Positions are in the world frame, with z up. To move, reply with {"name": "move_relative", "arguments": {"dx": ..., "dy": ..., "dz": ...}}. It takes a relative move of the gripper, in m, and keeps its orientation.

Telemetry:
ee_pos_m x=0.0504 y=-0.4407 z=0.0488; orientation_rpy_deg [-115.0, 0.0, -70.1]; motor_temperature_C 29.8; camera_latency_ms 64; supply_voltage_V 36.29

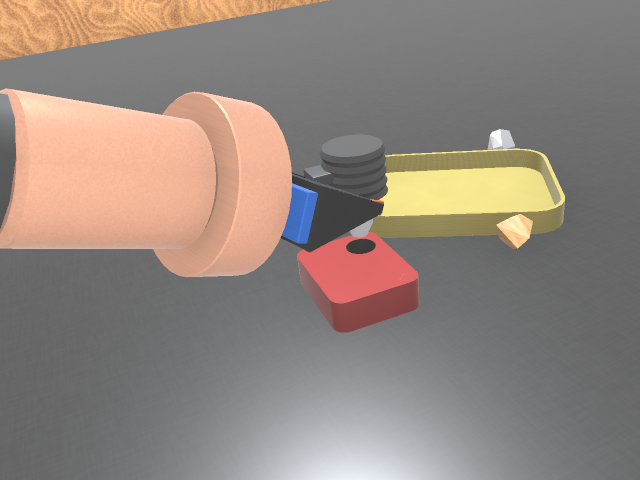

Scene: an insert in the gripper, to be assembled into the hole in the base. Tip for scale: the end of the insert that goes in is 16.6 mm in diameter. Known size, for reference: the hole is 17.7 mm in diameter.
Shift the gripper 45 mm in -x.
{"name": "move_relative", "arguments": {"dx": -0.0450, "dy": 0.0000, "dz": 0.0000}}
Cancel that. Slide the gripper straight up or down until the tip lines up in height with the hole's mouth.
{"name": "move_relative", "arguments": {"dx": 0.0000, "dy": 0.0000, "dz": -0.0082}}
